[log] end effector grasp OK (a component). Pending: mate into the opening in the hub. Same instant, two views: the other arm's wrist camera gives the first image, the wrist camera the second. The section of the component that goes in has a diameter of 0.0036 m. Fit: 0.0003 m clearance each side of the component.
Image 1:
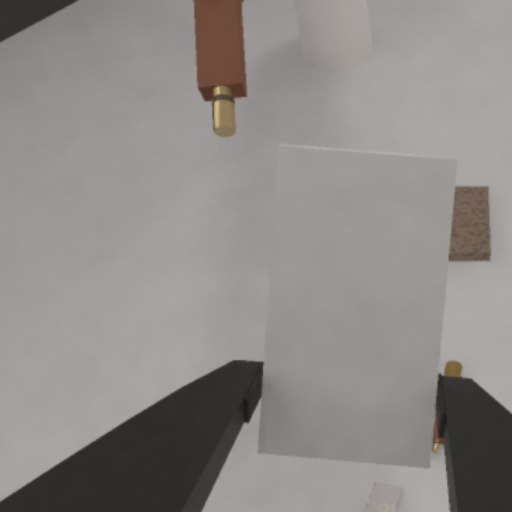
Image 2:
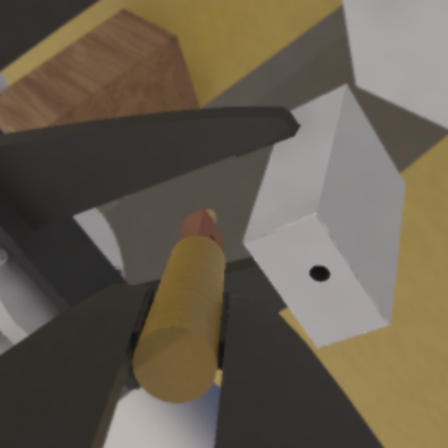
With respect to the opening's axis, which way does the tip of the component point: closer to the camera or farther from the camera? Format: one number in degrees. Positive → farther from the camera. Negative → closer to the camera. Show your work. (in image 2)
If it were straight, the component would be seen about 37° from end-on
It's seen about 17° from end-on
Its back end leans 37 - 17 = 20° closer to the camera, so its tip points farther from the camera
Answer: 20

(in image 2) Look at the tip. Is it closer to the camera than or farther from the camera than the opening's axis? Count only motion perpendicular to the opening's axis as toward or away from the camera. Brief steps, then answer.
Image 2: tip at (207, 217), opening at (319, 273)
Image 1: tip at (224, 131), opening at (358, 159)
Let g be the gap along the axis, d the offset away from image 2's camera, and s the offset to the right in image 2
s ≈ -23.6 mm
In image 2 it looks -6.1 mm out along the axis: 0.62 g + 0.78 d + 0.08 s = -6.1
In image 1 it looks 2.3 mm out along the axis: 0.99 g + 0.12 d - 0.1 s = 2.3
Solving: g = 0.7 mm, d = -5.9 mm
Answer: Closer

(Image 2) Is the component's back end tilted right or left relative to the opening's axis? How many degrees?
5° right
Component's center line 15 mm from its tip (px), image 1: (220, 49)
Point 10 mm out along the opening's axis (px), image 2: (312, 306)
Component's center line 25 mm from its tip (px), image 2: (197, 261)
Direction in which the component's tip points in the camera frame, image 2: [0.11, -0.36, 0.93]
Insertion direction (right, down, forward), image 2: [0.26, -0.62, 0.74]
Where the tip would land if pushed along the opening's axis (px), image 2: (208, 215)
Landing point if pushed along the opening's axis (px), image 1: (224, 136)

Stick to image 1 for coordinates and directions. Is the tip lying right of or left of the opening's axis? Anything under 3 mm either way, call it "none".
Left
